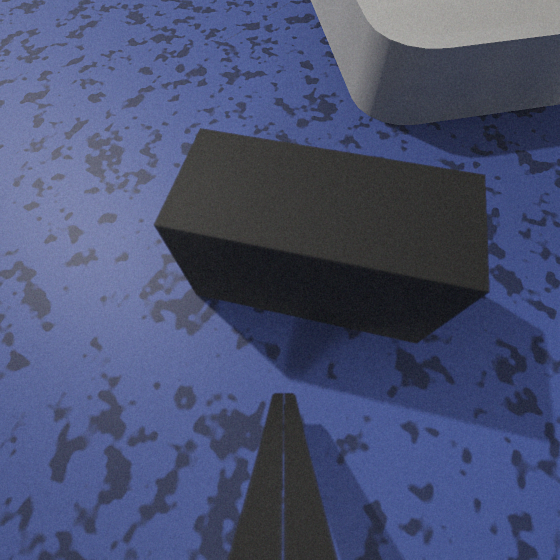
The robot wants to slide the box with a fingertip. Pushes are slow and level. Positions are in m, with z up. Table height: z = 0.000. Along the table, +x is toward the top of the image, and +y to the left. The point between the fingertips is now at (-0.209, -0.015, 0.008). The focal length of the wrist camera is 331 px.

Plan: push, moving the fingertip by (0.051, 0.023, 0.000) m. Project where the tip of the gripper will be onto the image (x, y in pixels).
(211, 230)

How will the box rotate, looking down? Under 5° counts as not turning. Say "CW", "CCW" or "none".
CW

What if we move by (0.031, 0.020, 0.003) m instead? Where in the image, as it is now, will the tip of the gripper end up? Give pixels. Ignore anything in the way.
(212, 282)
